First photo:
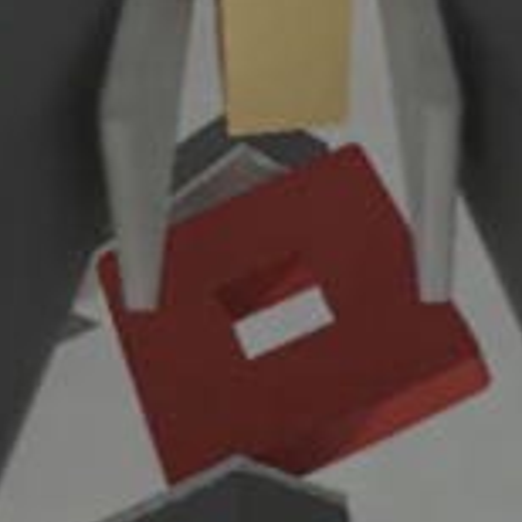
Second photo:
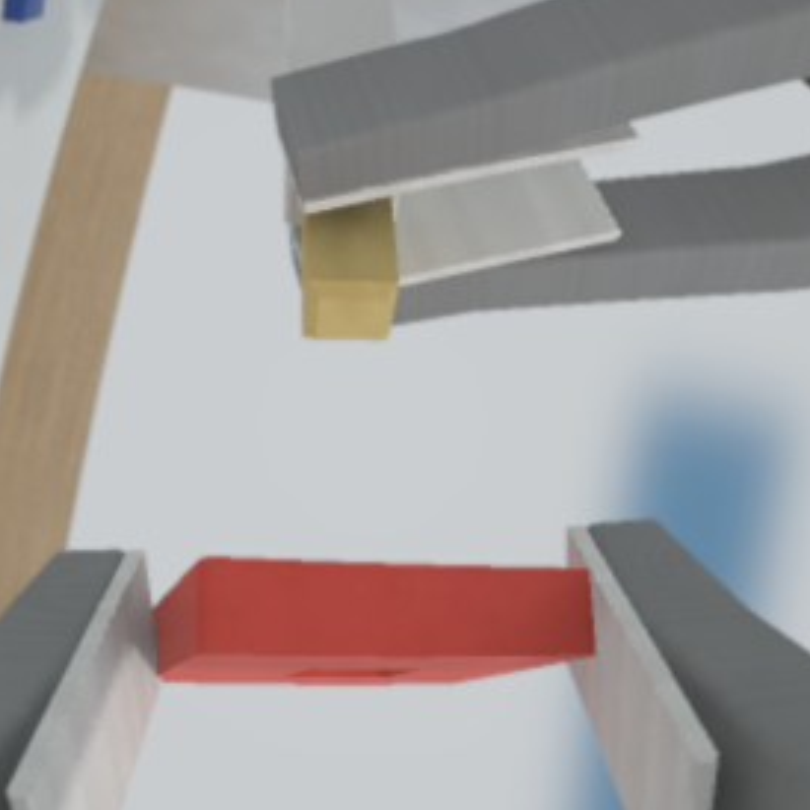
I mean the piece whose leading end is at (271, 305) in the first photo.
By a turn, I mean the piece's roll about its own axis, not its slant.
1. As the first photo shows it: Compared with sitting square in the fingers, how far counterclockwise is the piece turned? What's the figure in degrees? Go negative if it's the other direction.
19
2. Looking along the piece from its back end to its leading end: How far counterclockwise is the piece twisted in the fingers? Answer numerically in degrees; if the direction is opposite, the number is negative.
-19
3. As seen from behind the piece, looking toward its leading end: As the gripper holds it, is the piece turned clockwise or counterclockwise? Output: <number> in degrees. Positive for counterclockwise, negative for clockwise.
-19
